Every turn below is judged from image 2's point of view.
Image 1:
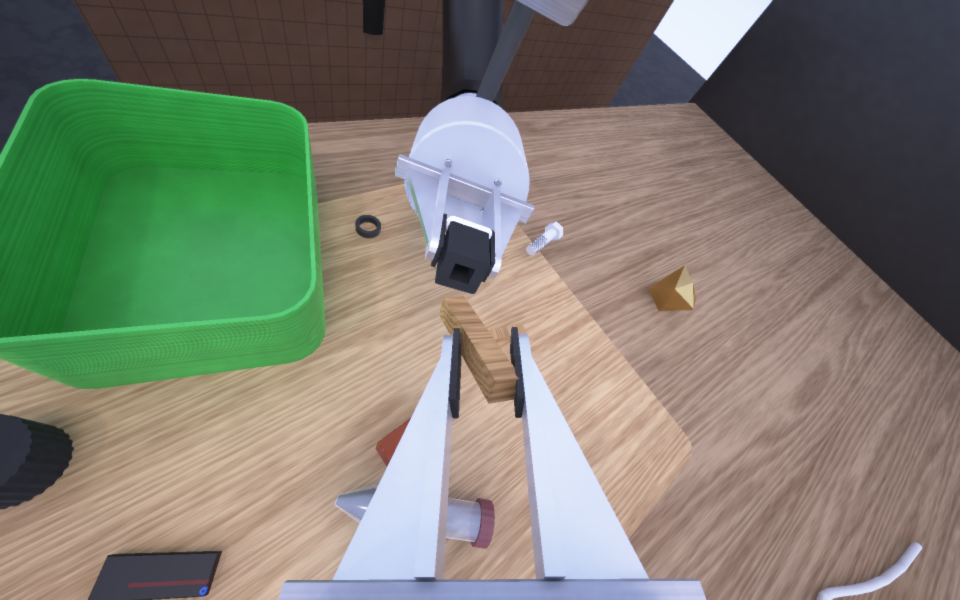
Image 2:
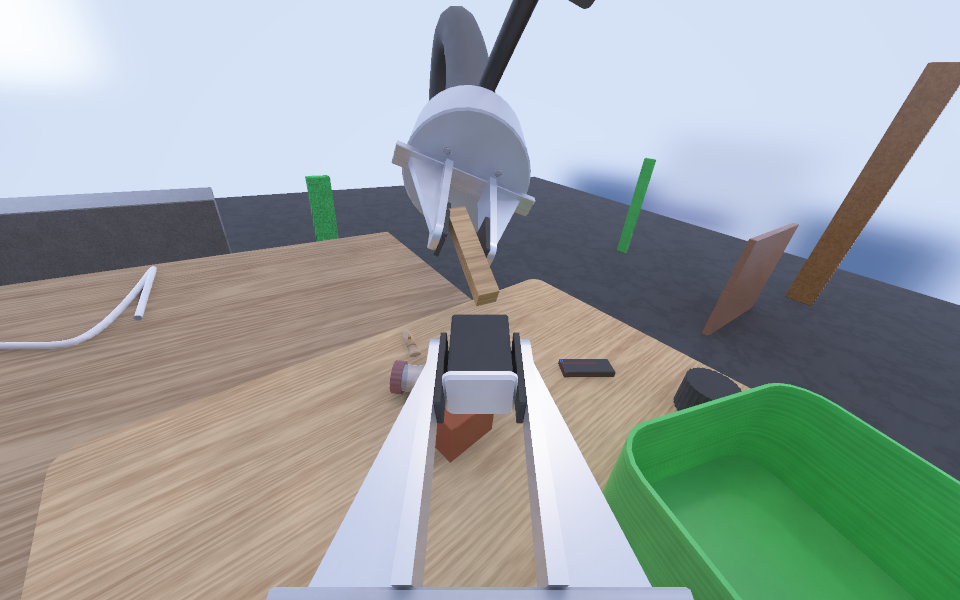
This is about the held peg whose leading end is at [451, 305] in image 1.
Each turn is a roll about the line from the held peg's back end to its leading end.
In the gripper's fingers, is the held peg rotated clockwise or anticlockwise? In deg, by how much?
Anticlockwise, 17°
